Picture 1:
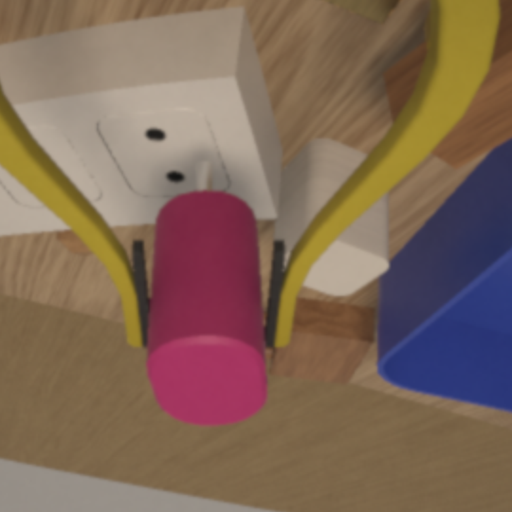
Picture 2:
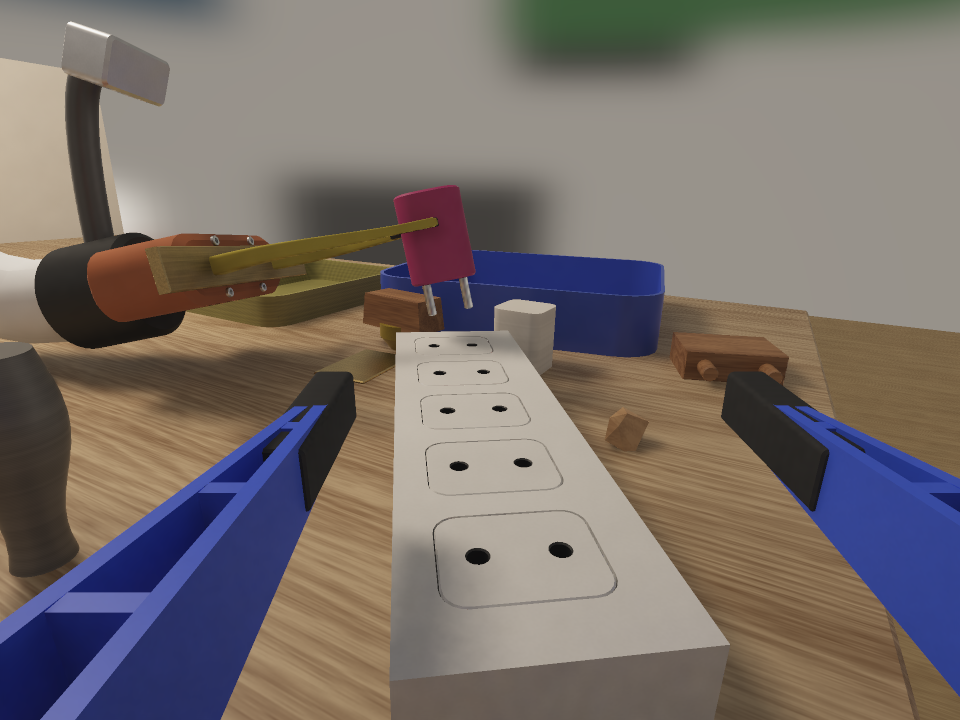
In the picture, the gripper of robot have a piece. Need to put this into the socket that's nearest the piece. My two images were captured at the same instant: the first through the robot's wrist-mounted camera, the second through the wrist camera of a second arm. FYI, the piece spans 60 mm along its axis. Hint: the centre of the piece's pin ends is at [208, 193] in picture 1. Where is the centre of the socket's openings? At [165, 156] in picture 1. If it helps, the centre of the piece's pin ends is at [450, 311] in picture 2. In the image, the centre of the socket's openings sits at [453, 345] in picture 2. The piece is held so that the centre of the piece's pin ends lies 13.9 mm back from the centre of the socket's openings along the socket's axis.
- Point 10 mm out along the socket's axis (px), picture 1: [160, 185]
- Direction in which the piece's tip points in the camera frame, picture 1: [0.00, -0.87, 0.49]
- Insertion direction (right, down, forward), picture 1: [0.11, -0.95, 0.28]
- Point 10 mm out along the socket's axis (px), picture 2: [453, 326]
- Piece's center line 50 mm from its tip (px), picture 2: [430, 213]
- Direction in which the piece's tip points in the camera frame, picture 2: [0.19, 0.96, 0.19]
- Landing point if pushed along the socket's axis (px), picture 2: [450, 337]
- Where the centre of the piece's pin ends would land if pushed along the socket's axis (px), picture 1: [214, 153]
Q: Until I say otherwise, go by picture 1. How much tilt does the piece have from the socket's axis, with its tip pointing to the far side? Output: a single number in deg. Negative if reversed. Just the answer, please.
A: 13.9
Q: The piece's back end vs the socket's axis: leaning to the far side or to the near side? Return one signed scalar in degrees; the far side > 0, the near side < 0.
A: -13.9
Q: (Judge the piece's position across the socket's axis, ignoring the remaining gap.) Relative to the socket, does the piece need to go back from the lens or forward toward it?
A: Back from the lens, 4.8 mm.
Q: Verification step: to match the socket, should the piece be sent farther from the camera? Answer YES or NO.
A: YES
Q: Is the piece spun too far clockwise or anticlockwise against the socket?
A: clockwise
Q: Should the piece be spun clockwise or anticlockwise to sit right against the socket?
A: anticlockwise
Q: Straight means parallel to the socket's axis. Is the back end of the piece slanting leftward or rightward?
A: It slants rightward.
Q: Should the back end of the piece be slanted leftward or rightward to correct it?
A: It should be slanted leftward.
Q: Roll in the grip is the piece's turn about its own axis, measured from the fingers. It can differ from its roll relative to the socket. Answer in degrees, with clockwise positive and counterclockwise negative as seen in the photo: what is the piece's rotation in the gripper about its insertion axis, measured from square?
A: -7.0°
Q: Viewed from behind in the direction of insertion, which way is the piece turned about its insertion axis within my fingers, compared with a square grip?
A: Anticlockwise
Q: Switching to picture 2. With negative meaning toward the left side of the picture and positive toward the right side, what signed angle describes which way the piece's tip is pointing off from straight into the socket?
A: +12.1°
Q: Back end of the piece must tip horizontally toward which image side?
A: Right
